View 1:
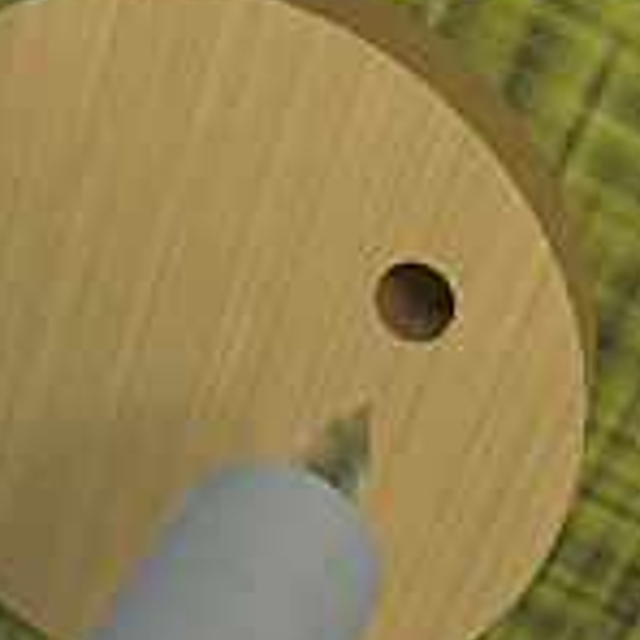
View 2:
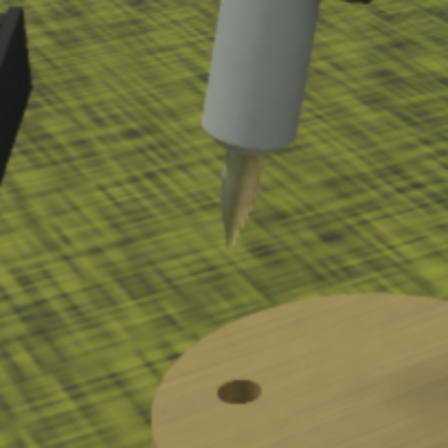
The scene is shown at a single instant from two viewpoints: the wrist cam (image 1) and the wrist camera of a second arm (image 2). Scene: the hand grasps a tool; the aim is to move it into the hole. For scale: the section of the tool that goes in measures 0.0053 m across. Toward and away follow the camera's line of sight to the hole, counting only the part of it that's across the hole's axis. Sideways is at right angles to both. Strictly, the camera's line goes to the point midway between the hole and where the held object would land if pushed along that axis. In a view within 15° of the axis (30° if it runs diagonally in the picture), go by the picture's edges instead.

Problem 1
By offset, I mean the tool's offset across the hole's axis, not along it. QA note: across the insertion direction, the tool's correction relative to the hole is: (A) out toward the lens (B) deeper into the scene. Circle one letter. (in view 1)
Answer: B
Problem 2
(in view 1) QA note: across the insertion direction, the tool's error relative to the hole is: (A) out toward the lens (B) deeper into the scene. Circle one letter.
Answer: A
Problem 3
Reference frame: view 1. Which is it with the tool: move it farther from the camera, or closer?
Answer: Move it farther from the camera, 0.7 mm.
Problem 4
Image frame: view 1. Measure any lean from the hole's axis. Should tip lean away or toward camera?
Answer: away
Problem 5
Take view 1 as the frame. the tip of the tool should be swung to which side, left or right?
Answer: left
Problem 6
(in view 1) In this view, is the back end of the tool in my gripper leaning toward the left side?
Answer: Yes
